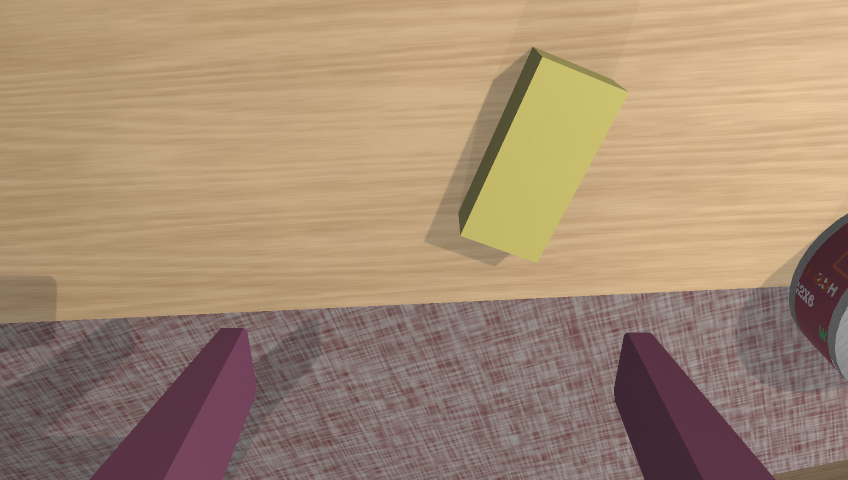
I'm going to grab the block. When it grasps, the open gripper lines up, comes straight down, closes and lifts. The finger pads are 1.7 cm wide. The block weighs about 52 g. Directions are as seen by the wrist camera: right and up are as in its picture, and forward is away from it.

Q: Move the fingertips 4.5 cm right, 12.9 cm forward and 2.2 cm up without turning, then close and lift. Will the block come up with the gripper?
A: No

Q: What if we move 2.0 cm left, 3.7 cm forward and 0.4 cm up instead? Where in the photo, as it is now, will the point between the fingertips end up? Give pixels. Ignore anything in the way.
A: (359, 316)

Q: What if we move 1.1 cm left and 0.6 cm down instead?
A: (379, 388)

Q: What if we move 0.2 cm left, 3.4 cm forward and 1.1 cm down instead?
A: (423, 376)
